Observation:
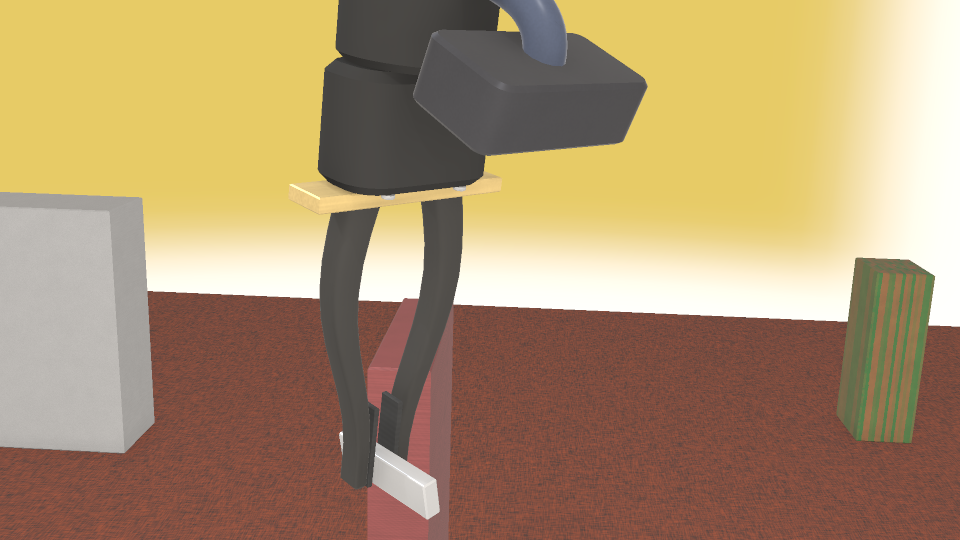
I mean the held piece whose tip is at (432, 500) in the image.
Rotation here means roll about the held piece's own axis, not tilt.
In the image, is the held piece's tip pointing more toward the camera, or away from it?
Toward
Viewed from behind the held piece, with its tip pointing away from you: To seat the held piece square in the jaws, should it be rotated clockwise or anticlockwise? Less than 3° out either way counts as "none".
Anticlockwise
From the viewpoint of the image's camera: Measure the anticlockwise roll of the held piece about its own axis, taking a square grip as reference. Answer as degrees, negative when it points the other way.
12
